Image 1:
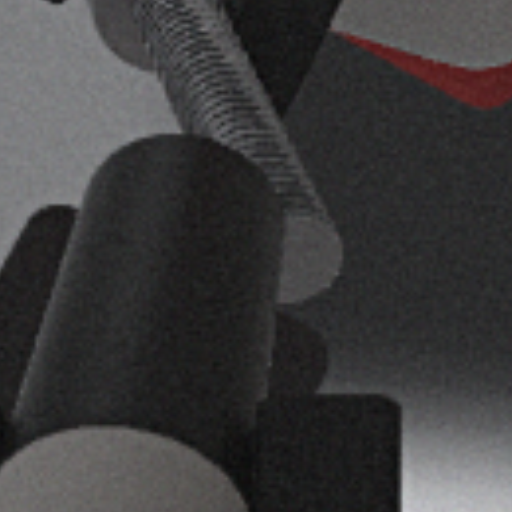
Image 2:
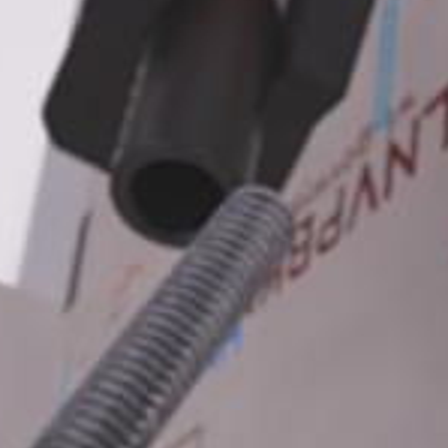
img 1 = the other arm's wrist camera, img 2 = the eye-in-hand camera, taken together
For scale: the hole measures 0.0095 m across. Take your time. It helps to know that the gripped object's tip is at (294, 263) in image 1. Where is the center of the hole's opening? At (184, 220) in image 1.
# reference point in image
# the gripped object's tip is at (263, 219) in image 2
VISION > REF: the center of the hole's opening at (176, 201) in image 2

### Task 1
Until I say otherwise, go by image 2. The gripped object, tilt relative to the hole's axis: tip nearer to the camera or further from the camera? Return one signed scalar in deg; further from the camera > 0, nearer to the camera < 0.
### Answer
2
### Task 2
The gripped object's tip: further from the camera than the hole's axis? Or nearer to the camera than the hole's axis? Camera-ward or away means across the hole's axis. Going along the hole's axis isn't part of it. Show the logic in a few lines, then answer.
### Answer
Tip at (263, 219), hole at (176, 201)
Gap along the axis ≈ 3.3 mm
Pushed straight in, it lands at (267, 196)
Its miss has a component of 23.3 px nearer to the camera
Scale that way ≈ 7.72 px/mm
Offset = 23.3 / 7.72 = 3.0 mm
=> nearer
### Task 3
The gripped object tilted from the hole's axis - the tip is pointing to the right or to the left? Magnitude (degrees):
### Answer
19° right
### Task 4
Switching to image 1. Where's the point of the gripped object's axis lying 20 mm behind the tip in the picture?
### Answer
(230, 125)
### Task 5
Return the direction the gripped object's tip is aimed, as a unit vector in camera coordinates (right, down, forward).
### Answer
[0.32, 0.64, -0.70]
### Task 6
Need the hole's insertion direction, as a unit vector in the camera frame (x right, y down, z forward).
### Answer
[0.00, 0.62, -0.79]
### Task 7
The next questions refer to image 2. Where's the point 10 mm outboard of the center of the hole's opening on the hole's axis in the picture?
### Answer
(159, 272)
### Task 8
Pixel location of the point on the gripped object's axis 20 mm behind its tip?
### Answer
(166, 348)
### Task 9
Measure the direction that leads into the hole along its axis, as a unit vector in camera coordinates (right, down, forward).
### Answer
[0.15, -0.82, 0.55]
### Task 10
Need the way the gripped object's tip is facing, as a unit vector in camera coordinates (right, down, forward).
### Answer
[0.45, -0.69, 0.56]
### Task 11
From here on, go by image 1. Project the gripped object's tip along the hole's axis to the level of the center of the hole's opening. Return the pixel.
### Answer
(291, 288)
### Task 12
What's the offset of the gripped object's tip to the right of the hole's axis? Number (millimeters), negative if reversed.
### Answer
8.2
